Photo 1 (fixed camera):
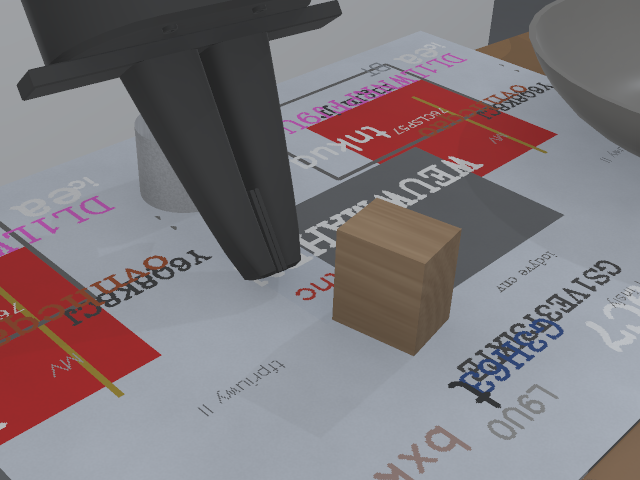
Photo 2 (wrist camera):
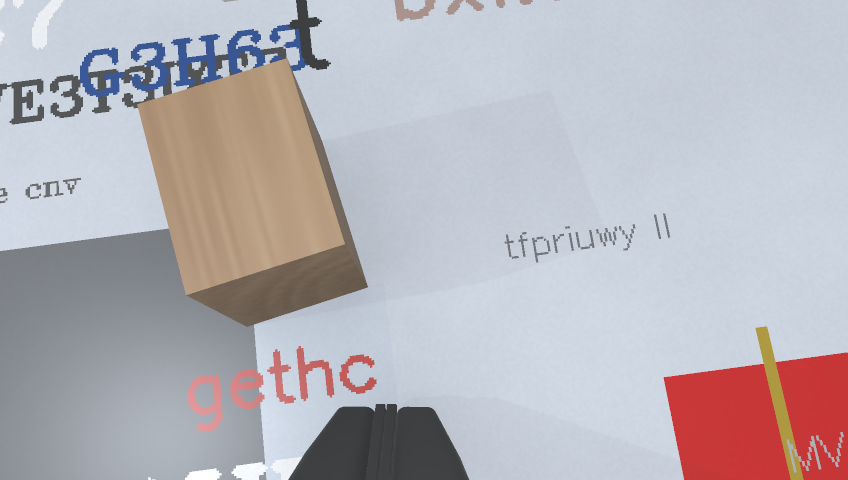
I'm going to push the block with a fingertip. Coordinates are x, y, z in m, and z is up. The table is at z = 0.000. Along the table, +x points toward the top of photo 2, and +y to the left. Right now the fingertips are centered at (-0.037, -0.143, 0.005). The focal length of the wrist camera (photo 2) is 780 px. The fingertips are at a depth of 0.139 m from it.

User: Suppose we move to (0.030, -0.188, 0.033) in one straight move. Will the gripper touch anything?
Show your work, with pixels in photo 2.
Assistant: Path of the gripper's tip: (387, 436) to (657, 9)
Height above the table: 0.005 m to 0.033 m
Nothing is in the way.
Answer: No

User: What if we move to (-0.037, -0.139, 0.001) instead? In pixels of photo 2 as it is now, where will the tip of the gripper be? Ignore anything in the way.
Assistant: (368, 435)

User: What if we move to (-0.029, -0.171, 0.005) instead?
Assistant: (545, 390)

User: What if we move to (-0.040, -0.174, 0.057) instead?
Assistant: (633, 468)

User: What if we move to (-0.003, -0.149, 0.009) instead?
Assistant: (422, 245)
